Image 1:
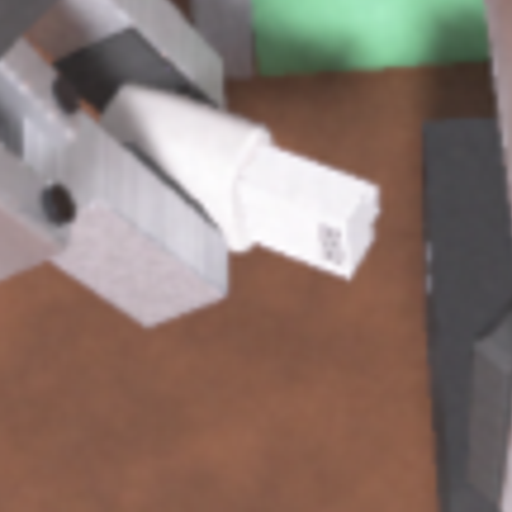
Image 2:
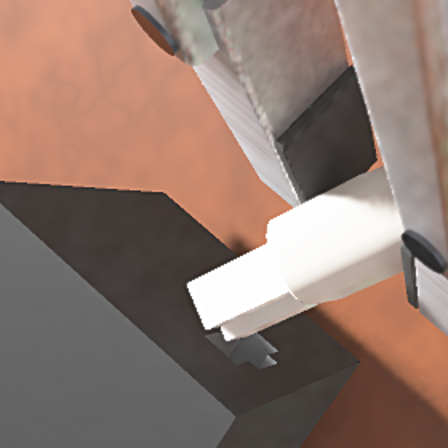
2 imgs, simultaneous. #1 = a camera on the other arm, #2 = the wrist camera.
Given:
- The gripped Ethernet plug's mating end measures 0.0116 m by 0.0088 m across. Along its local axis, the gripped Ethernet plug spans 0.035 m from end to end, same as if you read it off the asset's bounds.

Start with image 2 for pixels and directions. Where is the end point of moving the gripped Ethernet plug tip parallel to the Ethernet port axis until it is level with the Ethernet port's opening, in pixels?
[193, 350]
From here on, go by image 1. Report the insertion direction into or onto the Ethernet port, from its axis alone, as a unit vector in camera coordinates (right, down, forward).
[1.00, -0.06, 0.03]
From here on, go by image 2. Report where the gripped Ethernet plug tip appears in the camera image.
[220, 303]
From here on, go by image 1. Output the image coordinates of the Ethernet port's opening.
[428, 270]
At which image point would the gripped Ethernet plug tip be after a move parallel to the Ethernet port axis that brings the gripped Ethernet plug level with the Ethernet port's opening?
[428, 228]
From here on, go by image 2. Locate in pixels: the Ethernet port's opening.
[243, 343]
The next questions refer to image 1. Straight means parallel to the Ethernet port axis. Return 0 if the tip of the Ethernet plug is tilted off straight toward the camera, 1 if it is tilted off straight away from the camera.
0
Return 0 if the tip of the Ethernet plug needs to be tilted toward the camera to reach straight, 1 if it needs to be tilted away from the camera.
1
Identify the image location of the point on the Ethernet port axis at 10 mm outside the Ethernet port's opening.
[352, 274]
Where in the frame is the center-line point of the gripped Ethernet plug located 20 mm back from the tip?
[220, 178]
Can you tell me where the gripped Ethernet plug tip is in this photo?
[358, 231]
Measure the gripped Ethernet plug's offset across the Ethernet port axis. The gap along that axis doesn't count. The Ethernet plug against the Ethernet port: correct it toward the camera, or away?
away
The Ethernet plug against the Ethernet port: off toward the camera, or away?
toward the camera
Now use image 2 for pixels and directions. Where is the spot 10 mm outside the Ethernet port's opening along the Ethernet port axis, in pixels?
[273, 295]
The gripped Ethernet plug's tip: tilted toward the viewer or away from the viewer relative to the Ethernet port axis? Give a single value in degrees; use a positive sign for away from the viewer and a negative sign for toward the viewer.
12
